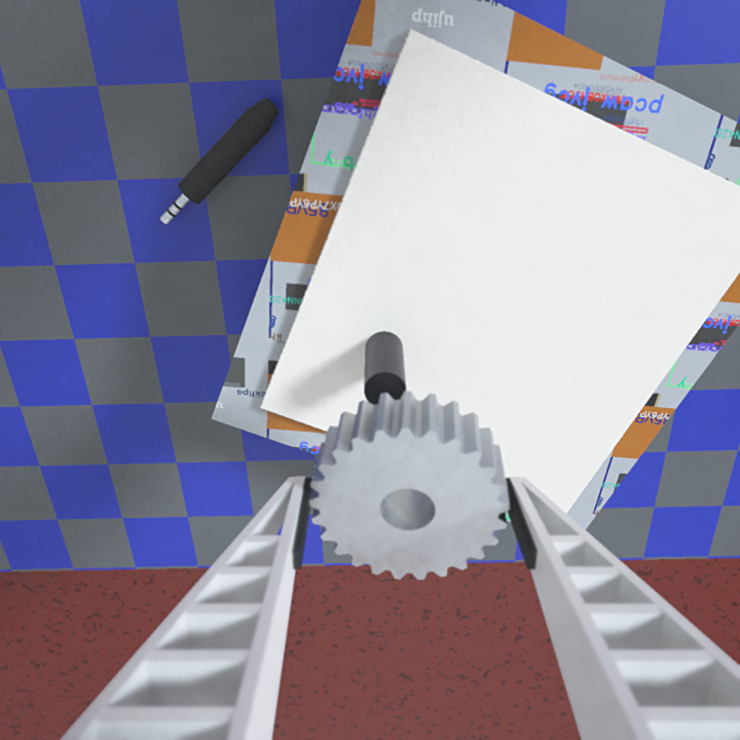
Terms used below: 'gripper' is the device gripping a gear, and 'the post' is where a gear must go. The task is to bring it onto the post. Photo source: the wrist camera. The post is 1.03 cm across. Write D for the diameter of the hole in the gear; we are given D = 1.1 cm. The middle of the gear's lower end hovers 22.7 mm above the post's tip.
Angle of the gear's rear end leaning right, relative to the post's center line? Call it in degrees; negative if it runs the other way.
-5

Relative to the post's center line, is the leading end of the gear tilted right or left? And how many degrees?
5 deg right

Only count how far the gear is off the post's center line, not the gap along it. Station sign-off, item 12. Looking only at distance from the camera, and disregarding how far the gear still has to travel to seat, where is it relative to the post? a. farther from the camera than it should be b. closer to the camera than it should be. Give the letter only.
a

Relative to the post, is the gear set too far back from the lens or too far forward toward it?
Too far back from the lens, 7 mm.

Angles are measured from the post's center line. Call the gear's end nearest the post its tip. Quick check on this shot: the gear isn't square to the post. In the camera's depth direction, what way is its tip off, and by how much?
Toward the camera, 3°

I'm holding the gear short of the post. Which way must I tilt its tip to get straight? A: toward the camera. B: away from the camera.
B

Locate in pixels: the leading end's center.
(409,468)

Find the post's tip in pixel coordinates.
(385,391)

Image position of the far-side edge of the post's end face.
(386,409)

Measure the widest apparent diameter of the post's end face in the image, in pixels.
43

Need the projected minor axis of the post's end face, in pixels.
37

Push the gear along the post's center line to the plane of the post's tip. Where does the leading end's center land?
(405,413)

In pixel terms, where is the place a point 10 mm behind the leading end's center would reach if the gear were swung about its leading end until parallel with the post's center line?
(412,498)

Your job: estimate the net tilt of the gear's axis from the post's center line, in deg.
5
